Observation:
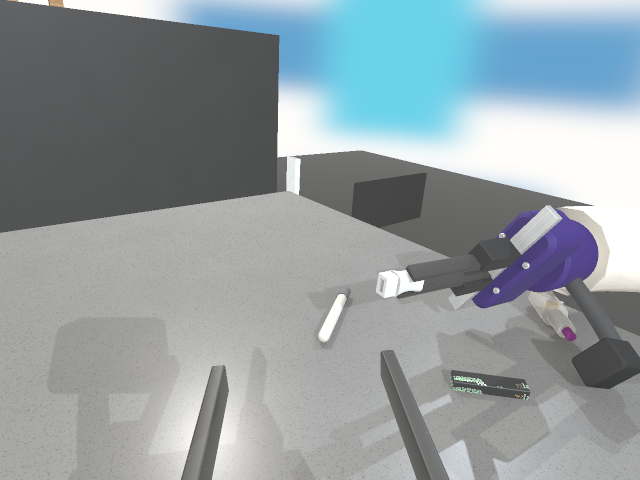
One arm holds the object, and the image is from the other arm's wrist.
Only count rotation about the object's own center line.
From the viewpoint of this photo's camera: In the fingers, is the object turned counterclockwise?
Yes
